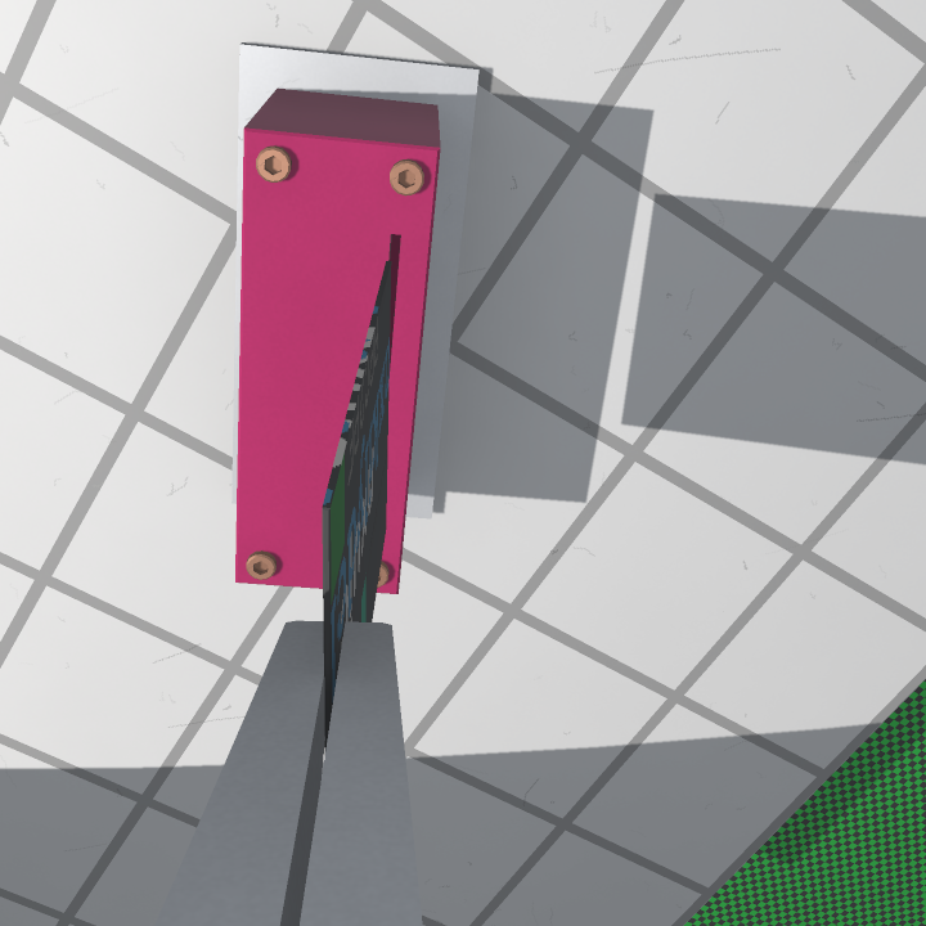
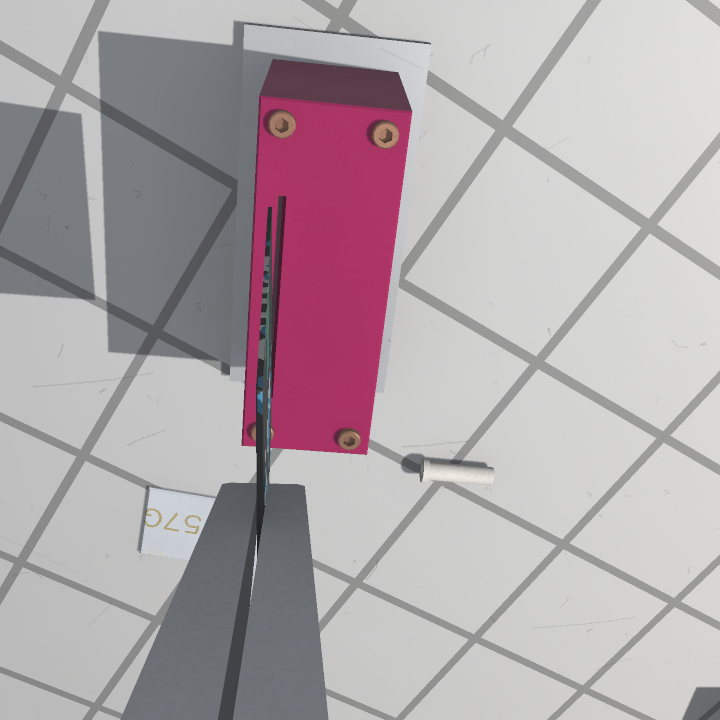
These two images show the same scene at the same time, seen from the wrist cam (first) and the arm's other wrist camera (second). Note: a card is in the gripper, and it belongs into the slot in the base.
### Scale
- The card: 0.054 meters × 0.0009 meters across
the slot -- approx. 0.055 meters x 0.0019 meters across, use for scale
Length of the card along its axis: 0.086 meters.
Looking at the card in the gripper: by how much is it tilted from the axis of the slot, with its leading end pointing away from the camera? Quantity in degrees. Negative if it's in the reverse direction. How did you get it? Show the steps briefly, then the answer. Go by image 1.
If it were straight, the card would be seen about 23° from end-on
It's seen about 25° from end-on
Its back end leans 25 - 23 = 2° farther from the camera, so its leading end points closer to the camera
Final answer: -2
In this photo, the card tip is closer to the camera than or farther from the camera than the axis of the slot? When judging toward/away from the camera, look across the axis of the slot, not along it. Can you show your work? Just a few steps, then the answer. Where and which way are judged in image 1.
Image 1: leading end at [386, 402], slot at [384, 375]
Image 2: leading end at [269, 317], slot at [275, 302]
Let g be the gap along the axis, d the offset away from image 1's camera, and s the offset to the right in image 1
s ≈ 0.7 mm
In image 1 it looks 5.0 mm out along the axis: 0.37 g + 0.93 d = 5.0
In image 2 it looks 3.6 mm out along the axis: 0.42 g - 0.91 d + 0.06 s = 3.6
Solving: g = 10.8 mm, d = 1.1 mm
Final answer: farther
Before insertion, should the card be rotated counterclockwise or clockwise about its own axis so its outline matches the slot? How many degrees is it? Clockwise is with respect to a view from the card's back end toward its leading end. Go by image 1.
clockwise, 3°
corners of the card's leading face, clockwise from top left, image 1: [386, 268], [391, 268], [386, 522], [381, 522]
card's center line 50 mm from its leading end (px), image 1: [359, 546]
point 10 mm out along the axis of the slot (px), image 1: [382, 395]
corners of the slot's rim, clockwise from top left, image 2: [278, 197], [286, 198], [272, 396], [265, 396]
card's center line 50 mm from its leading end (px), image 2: [265, 425]
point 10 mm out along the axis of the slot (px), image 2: [272, 320]
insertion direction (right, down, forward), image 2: [-0.03, -0.47, 0.88]
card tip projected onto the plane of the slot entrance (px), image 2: [272, 298]
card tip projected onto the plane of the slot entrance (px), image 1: [388, 380]
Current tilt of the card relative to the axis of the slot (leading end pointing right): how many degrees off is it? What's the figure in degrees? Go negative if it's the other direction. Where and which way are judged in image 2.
-2
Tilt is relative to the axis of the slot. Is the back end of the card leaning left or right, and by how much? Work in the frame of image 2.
Right, 2°
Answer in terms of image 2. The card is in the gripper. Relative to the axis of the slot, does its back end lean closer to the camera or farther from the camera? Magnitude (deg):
closer, 2°
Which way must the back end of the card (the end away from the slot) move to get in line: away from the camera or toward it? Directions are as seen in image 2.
Away from the camera
